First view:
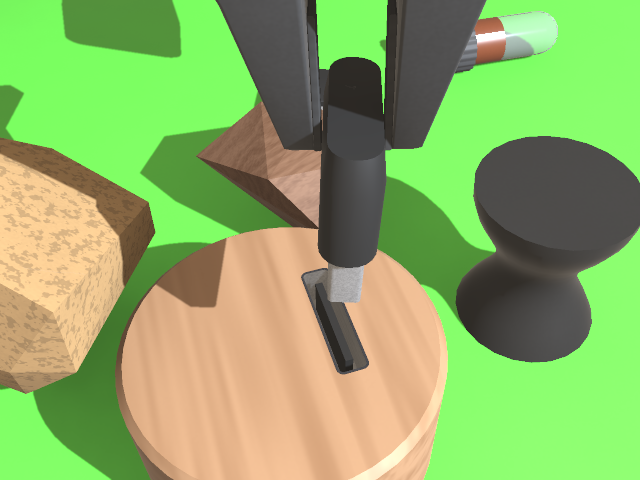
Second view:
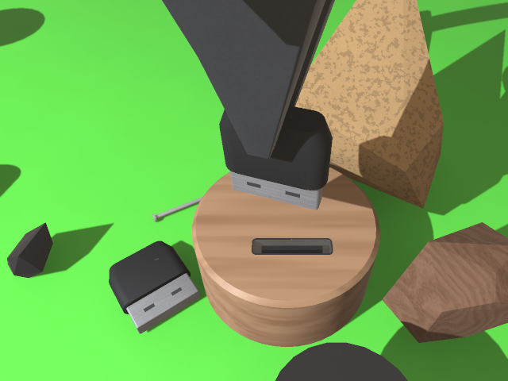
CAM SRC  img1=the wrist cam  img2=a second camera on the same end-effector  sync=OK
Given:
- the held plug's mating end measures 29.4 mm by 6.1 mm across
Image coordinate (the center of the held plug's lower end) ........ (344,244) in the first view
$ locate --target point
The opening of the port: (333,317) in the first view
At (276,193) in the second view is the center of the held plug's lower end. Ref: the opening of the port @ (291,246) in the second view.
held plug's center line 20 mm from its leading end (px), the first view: (350,167)
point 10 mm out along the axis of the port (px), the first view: (332,291)
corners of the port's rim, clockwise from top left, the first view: (302,275), (327,268), (367,365), (340,373)
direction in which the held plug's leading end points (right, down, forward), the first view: [-0.03, 0.68, 0.73]
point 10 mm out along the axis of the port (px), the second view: (292,230)
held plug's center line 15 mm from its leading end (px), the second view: (275,161)
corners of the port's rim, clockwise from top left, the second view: (253,239), (330,239), (331,253), (253,253)
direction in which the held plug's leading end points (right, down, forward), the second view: [0.06, 0.63, 0.77]
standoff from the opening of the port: 0.0315 m
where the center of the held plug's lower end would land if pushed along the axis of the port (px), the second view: (276,247)
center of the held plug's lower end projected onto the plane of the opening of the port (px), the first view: (343,336)
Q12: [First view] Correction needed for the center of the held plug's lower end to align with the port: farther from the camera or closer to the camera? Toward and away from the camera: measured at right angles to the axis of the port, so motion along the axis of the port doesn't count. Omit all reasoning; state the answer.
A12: farther
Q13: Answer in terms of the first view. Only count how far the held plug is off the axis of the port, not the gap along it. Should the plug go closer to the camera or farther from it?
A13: Farther
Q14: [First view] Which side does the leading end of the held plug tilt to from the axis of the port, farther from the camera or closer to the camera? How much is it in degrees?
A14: 0°
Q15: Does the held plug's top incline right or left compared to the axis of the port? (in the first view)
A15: right
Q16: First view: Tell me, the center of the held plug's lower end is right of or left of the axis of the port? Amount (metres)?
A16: 0.0024 m right
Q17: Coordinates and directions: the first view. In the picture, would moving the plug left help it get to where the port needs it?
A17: Yes
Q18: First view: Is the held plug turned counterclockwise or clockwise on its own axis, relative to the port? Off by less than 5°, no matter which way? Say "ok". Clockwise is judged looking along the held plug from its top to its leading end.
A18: clockwise
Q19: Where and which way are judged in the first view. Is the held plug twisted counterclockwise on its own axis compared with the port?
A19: no
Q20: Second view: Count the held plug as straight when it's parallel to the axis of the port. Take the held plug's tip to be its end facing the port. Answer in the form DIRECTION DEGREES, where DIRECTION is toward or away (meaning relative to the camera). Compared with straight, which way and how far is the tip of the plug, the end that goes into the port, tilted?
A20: away 3
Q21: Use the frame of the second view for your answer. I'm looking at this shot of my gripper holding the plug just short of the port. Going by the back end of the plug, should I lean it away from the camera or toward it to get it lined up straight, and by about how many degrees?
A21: Away from the camera, 3°
